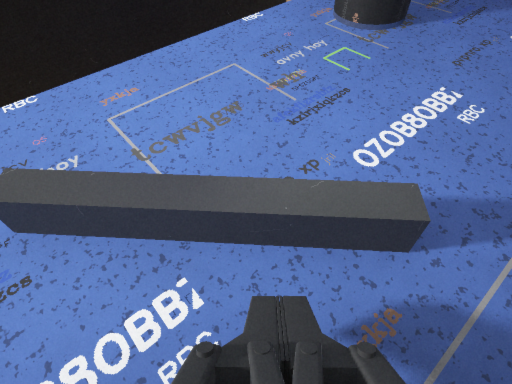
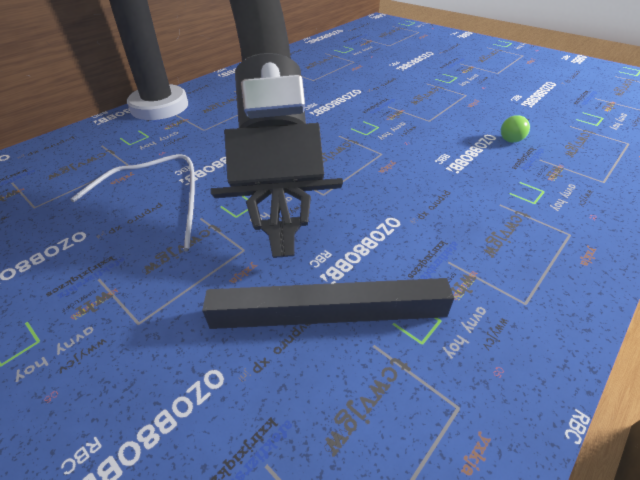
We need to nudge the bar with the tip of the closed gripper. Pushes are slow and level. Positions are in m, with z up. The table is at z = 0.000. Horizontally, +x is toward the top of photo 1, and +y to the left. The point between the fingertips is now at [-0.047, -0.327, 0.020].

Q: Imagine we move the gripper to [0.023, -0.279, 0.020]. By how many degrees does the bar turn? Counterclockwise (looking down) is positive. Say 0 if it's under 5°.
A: 0

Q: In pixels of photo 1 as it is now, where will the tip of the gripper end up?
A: [179, 176]
